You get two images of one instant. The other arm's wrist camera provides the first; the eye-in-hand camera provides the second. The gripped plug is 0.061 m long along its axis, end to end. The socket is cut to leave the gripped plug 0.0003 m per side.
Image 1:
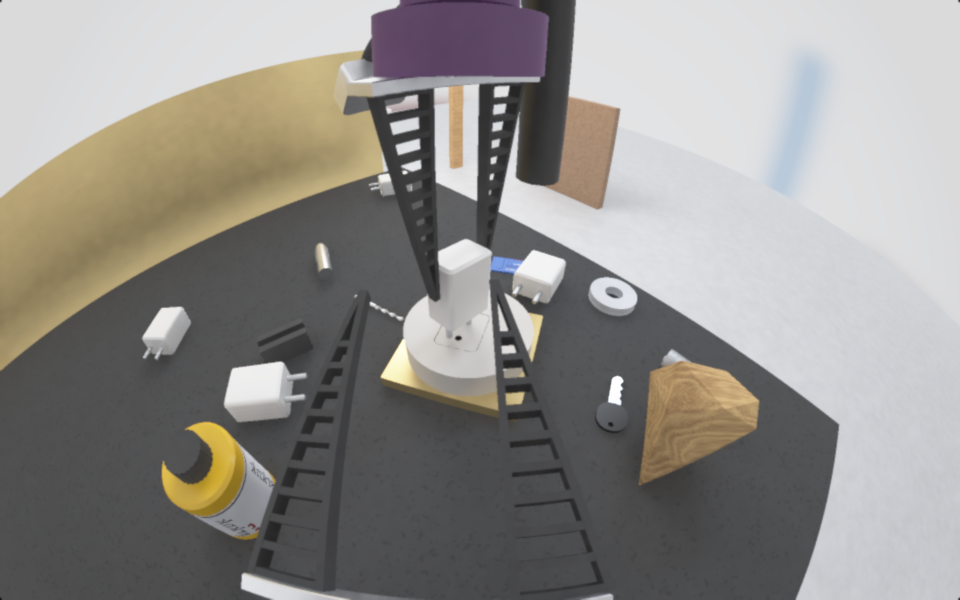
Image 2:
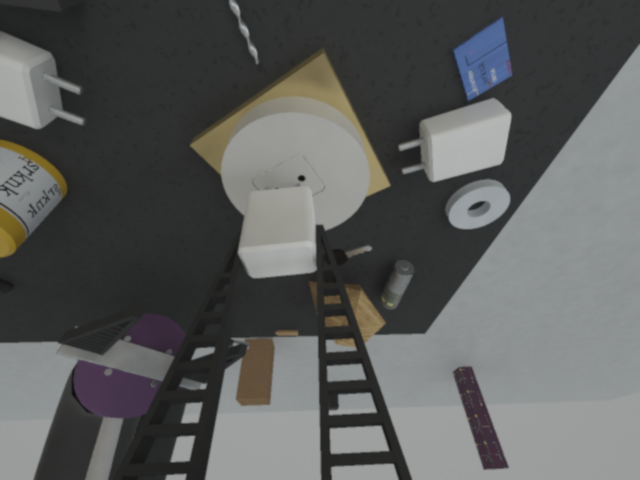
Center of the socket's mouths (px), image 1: (462, 328)
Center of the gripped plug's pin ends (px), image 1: (459, 330)
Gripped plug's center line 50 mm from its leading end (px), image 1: (458, 269)
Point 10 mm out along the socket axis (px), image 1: (462, 318)
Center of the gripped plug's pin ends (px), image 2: (283, 187)
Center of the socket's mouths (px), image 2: (289, 184)
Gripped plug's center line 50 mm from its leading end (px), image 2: (280, 246)
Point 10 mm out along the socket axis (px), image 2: (288, 195)
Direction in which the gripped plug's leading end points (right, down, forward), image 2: [-0.07, -0.73, 0.68]
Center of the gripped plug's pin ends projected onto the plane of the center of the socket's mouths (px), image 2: (283, 185)
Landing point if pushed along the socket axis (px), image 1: (459, 331)

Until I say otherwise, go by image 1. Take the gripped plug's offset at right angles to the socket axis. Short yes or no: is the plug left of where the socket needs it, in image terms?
Yes

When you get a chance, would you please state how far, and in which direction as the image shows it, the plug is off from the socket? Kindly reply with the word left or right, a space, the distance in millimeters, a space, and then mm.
left 2.5 mm

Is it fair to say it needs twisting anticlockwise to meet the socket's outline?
Yes

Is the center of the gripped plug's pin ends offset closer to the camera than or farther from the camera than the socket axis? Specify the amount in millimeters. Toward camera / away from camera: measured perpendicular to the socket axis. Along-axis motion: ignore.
Closer, 2.8 mm

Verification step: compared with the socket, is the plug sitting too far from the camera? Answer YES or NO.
NO

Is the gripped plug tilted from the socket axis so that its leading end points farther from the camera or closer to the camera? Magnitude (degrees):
Closer, 2°

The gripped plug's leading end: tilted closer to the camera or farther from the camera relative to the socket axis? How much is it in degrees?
Closer, 2°
